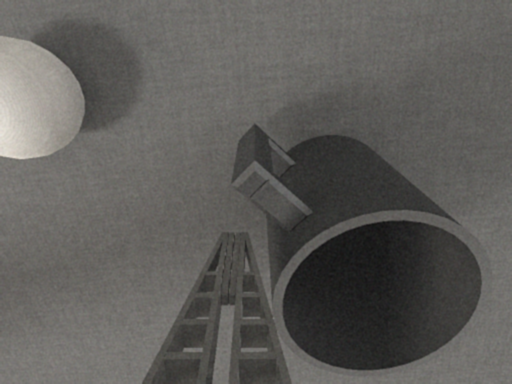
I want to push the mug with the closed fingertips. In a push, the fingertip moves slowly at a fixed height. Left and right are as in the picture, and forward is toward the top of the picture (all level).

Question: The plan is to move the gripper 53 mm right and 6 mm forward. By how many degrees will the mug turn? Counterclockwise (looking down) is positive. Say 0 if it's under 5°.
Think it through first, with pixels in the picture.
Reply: The push goes from (235, 237) to (371, 225).
In the picture, it goes mostly right.
The center of mass is at (334, 221). Projected to the push's height, it's at (351, 258).
The push's line passes above the center of mass.
Pushing right, above the center of mass, turns it clockwise.
Answer: -32

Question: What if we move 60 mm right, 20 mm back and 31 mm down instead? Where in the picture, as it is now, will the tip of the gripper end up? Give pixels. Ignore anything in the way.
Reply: (356, 236)

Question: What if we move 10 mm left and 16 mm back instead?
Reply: (213, 271)

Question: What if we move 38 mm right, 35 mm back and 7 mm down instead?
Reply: (321, 292)

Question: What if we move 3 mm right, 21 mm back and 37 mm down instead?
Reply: (246, 232)

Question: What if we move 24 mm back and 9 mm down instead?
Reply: (237, 270)

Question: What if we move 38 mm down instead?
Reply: (239, 196)
